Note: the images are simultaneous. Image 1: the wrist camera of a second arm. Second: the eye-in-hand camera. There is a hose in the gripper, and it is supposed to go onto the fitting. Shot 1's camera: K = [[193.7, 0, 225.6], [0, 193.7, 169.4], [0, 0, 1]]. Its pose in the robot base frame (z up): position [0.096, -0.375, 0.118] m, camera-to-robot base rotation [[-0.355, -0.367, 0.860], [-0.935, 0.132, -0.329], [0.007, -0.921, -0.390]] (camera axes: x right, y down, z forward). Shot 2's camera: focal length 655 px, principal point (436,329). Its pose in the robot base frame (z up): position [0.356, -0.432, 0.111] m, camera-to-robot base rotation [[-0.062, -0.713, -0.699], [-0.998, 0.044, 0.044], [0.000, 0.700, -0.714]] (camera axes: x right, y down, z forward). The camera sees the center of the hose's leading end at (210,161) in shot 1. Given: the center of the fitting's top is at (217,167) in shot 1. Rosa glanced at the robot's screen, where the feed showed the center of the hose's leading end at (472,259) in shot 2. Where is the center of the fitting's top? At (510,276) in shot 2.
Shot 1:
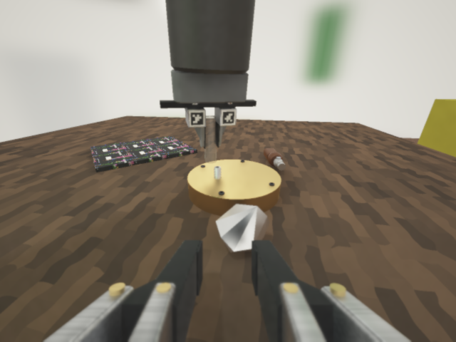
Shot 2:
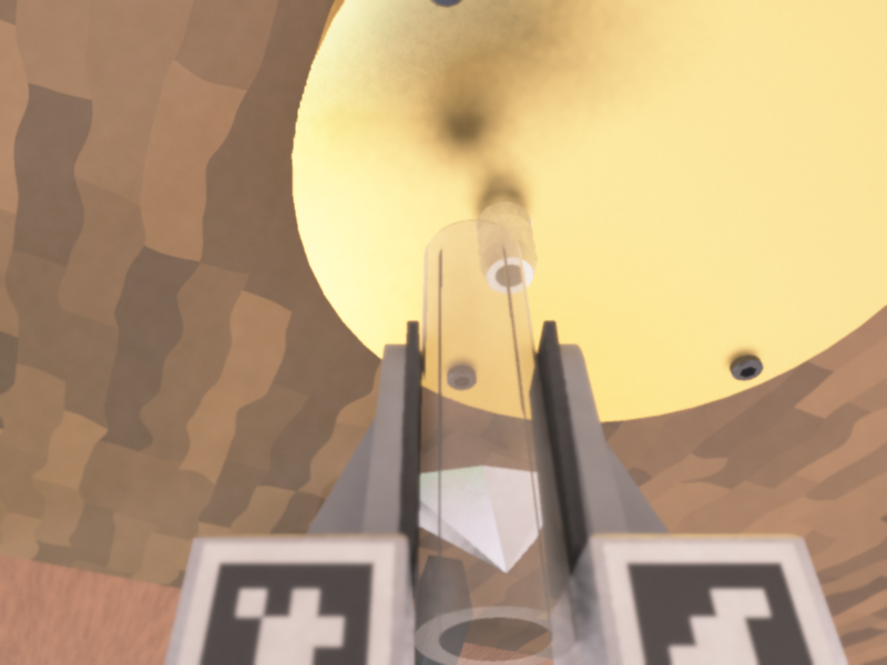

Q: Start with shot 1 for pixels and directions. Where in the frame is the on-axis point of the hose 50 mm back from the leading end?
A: (209,117)
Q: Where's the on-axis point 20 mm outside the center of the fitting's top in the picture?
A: (217,150)
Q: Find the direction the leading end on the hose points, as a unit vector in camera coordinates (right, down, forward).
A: [0.00, 0.92, 0.39]
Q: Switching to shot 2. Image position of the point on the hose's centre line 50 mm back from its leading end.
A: (494,625)
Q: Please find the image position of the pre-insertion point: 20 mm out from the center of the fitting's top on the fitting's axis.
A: (522,374)
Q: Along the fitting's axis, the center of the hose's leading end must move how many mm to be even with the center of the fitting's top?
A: 4.9 mm
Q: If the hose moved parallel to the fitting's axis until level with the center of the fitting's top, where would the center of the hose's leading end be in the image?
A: (470,238)
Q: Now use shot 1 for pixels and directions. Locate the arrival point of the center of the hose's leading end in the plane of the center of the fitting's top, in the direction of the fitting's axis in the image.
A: (210,165)
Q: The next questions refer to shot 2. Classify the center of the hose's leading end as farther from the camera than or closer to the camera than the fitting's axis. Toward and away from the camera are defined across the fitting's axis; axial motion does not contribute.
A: Closer
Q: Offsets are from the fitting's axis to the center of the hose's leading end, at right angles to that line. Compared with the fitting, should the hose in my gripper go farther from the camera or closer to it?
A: It should go farther from the camera.
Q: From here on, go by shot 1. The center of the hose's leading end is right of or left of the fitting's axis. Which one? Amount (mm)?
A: Left, 7.7 mm
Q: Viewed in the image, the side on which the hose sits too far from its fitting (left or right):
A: Left
